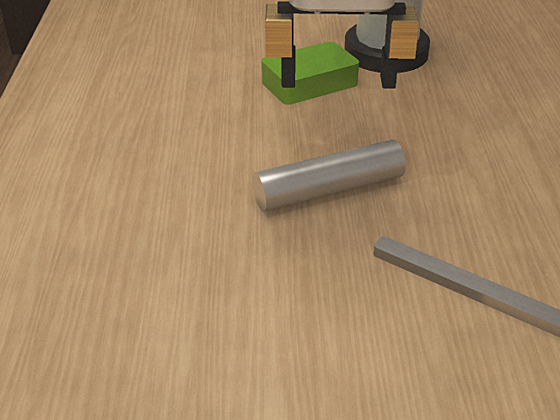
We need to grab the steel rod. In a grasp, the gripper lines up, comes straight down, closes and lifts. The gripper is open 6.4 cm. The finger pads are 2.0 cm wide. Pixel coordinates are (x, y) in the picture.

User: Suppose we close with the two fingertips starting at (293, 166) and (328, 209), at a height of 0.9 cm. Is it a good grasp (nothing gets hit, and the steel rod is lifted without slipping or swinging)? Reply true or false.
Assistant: true
